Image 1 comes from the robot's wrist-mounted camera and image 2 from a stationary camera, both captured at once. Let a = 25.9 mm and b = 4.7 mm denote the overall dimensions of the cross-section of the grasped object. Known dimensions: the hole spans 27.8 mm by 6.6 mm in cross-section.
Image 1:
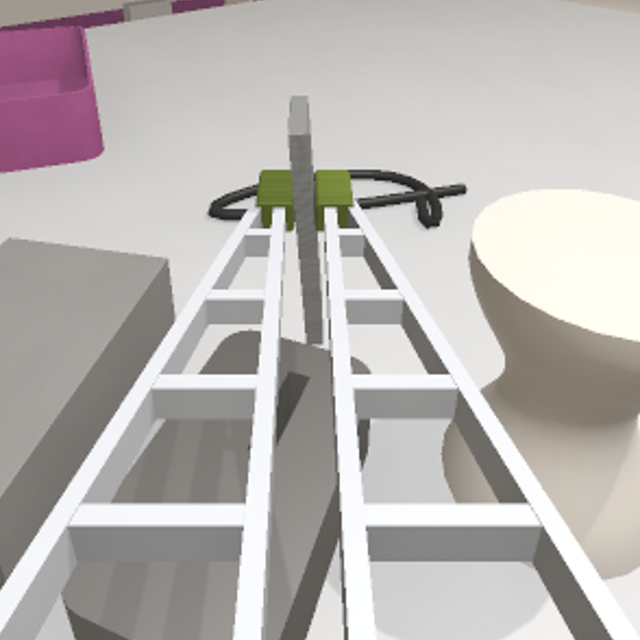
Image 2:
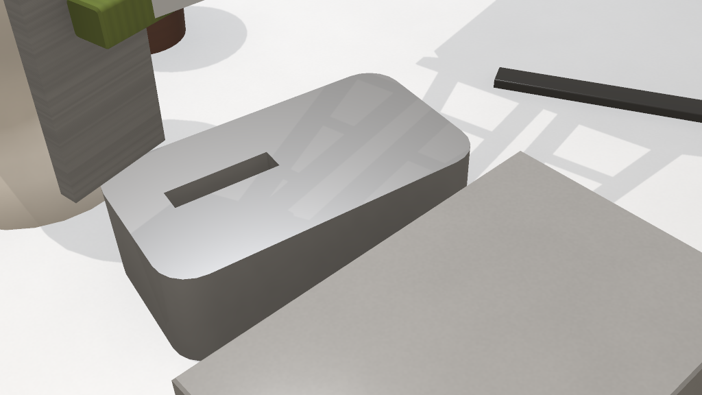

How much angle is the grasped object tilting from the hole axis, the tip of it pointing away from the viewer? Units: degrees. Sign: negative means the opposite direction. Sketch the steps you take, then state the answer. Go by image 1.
Tip at (314, 313)
50 mm back along its center line: (302, 157)
If it were straight, that would be at (315, 158)
The difference has a component of 1.5 px away from the viewer
At about 1.74 px/mm, that's 1.5 / 1.74 = 0.9 mm
Its top leans asin(0.9 / 50) = 1° that way, so its tip points toward the viewer
Answer: -1

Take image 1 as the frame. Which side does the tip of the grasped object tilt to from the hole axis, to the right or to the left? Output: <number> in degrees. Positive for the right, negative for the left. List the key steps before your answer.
Tip at (314, 313)
50 mm back along its center line: (302, 157)
If it were straight, that would be at (315, 158)
The difference has a component of 13.7 px to the left
At about 3.96 px/mm, that's 13.7 / 3.96 = 3.5 mm
Its top leans asin(3.5 / 50) = 4° that way, so its tip points to the right
Answer: +4

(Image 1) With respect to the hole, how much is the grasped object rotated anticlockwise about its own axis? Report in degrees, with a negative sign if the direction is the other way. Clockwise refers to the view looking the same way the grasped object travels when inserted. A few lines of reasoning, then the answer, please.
Across its tip, its midline runs from (306, 314) to (322, 313)
Matched to the hole, that would run from (306, 312) to (322, 315)
So it's rolled about 21° anticlockwise
Answer: +21

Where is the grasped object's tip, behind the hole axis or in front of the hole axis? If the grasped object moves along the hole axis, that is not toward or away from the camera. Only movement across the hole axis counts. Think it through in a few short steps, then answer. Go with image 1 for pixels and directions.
Image 1: tip at (314, 313), hole at (280, 410)
Image 2: tip at (115, 166), hole at (222, 178)
Let g be the gap along the axis, d the offset away from image 1's camera, and s the offset to the right in image 1
s ≈ 9.5 mm
In image 1 it looks 25.5 mm out along the axis: 0.66 g + 0.75 d - 0.03 s = 25.5
In image 2 it looks 6.2 mm out along the axis: 0.78 g - 0.42 d + 0.46 s = 6.2
Solving: g = 14.2 mm, d = 21.9 mm
Answer: behind
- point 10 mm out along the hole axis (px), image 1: (280, 383)
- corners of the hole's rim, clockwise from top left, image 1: (289, 370), (310, 377), (271, 457), (247, 449)
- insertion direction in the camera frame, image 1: [0.00, 0.89, 0.45]
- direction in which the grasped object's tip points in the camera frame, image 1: [0.07, 0.90, 0.43]
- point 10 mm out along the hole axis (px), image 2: (217, 145)
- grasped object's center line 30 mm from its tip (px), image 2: (88, 51)
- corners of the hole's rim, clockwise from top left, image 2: (163, 192), (266, 151), (279, 165), (175, 208)
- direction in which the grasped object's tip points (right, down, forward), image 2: [-0.03, 0.72, 0.69]
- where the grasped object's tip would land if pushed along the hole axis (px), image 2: (127, 214)
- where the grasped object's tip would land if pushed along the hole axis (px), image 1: (314, 351)
